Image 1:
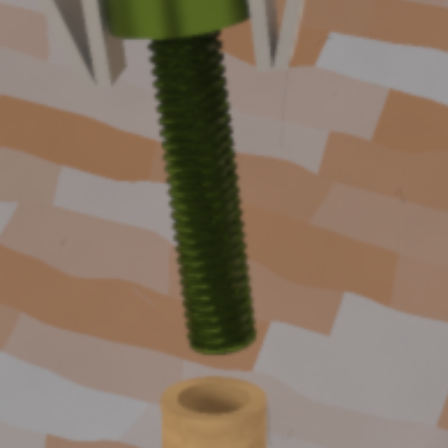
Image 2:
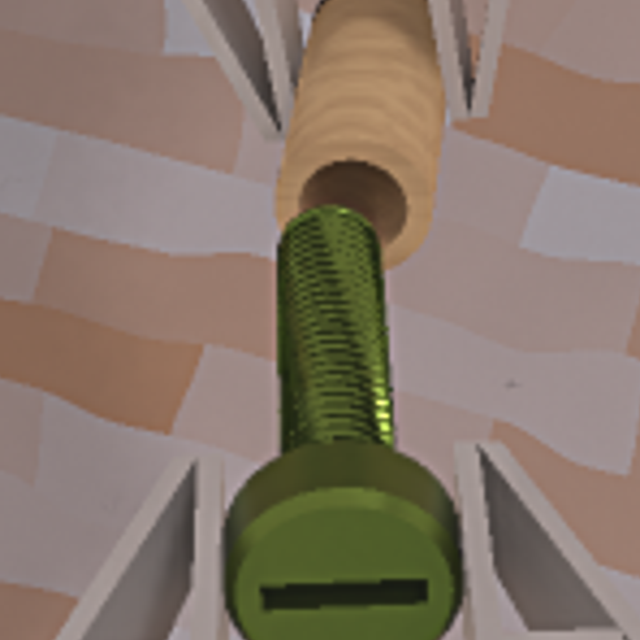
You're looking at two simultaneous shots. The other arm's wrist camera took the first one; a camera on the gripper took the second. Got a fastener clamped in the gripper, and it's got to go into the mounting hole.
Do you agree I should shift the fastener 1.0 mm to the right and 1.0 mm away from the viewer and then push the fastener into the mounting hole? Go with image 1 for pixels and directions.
Not yet. That move goes the wrong way. Tilt the fastener's rear end 7° to the right, pivoting on its tip. Move the fastener 1.0 mm to the left and 1.0 mm away from the viewer. Then guide it straight in.
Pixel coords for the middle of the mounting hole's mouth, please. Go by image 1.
(213, 398)
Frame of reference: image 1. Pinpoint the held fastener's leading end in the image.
(222, 342)
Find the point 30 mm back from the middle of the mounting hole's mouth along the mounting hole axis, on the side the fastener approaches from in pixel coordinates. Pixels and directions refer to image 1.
(213, 140)
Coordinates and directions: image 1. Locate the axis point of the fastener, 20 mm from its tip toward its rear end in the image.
(200, 168)
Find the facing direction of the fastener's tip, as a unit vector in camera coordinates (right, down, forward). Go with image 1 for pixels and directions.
[0.13, 0.88, 0.45]
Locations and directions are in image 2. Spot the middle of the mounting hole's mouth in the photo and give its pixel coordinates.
(353, 207)
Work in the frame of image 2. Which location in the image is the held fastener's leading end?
(328, 249)
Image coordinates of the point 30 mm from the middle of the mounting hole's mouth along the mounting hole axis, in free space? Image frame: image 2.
(313, 437)
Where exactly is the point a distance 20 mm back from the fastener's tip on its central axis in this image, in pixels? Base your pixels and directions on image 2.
(335, 401)
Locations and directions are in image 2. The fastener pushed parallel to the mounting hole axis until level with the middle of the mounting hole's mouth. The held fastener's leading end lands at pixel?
(337, 197)
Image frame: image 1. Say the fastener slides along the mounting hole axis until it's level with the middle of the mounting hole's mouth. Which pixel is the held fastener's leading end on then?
(222, 401)
